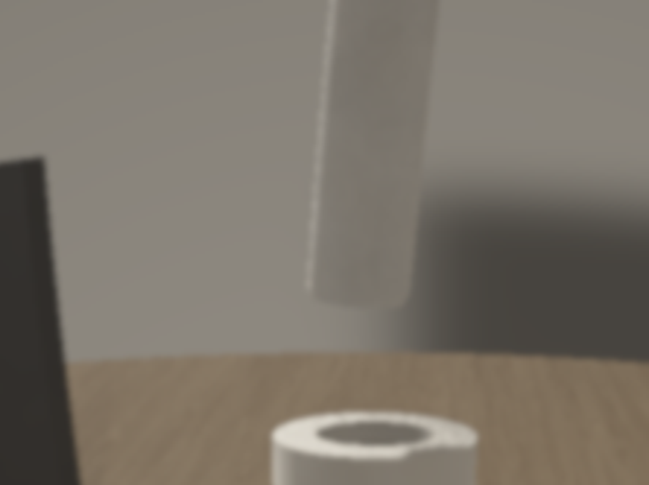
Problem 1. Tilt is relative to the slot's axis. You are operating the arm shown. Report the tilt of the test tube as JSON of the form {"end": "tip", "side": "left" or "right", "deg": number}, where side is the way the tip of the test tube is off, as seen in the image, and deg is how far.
{"end": "tip", "side": "left", "deg": 4.1}
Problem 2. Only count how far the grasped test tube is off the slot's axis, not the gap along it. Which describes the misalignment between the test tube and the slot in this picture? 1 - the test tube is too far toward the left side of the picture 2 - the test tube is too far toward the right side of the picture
1
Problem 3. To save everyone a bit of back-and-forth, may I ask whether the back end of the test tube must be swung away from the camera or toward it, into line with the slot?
Away
